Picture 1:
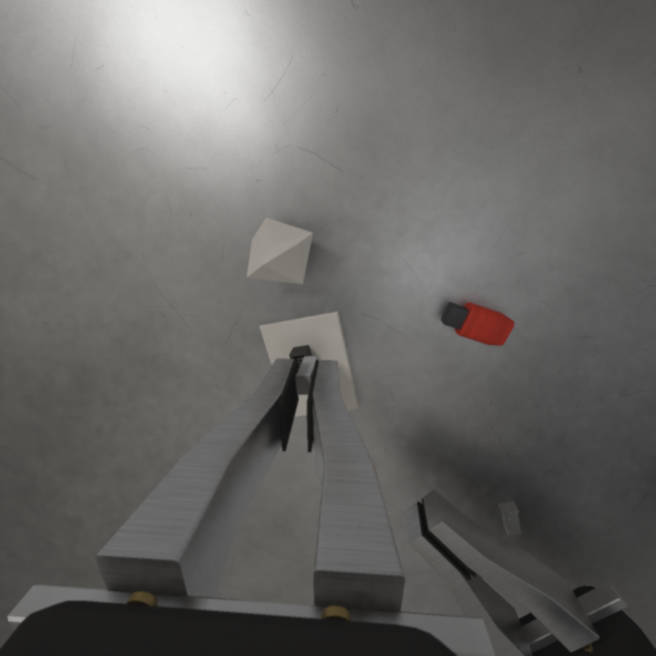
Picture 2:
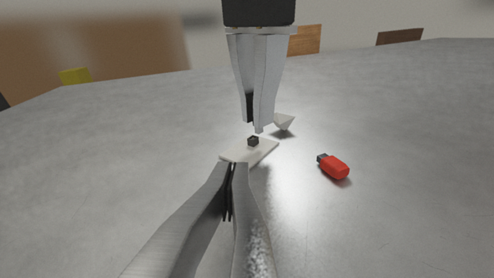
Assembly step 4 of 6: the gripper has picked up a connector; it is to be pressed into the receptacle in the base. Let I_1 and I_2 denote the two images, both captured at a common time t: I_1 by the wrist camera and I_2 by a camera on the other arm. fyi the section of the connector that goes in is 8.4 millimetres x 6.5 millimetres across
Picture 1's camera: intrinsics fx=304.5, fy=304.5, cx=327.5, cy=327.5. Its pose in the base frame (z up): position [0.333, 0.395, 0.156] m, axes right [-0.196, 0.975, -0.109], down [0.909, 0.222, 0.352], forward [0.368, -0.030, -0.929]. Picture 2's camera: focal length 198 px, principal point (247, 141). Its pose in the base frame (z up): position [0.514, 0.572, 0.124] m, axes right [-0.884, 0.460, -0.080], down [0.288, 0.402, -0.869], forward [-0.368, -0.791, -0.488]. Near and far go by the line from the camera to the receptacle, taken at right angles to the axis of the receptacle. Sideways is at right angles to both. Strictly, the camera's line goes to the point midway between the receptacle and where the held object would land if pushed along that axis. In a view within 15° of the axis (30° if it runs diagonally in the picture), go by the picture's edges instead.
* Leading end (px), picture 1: (311, 363)
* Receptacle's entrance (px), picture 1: (300, 363)
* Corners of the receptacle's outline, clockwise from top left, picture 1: (292, 356), (304, 354), (307, 369), (296, 370)
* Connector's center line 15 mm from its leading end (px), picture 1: (306, 377)
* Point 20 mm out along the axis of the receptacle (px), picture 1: (292, 381)
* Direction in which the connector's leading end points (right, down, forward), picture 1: [0.11, -0.35, 0.93]
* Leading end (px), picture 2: (259, 132)
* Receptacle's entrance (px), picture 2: (252, 137)
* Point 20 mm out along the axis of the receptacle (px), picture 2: (251, 122)
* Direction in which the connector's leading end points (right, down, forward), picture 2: [0.08, 0.87, 0.49]
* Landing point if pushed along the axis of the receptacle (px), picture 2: (259, 138)
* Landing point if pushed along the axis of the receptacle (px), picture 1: (313, 356)
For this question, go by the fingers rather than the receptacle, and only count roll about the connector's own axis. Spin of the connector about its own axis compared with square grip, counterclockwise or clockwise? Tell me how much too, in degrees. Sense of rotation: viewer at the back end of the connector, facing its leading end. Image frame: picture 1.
5.1° counterclockwise
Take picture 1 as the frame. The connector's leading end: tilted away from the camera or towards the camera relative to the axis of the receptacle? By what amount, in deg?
0.0°
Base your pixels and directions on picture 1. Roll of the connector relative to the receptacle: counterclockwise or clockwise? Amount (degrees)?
7.9° clockwise
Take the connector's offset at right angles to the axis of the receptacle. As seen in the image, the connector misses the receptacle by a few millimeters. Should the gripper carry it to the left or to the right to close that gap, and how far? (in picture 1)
To the left, 5.8 mm
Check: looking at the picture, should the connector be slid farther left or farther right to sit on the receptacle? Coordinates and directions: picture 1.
Farther left
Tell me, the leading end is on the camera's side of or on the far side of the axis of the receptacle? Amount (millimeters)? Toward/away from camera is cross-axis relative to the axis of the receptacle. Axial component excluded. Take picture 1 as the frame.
6.6 mm to the camera's side
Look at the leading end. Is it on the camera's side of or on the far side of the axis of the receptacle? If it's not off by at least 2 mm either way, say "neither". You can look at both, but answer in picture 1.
Camera's side
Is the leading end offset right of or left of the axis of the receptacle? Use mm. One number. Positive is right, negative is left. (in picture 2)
8.1
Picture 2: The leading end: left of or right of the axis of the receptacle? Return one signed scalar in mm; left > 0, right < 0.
-8.1
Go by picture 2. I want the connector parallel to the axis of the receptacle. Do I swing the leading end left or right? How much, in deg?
Hard to tell from this view: somewhere between 20.0° left and 11.0° right. I'd look again from closer, or from another side.
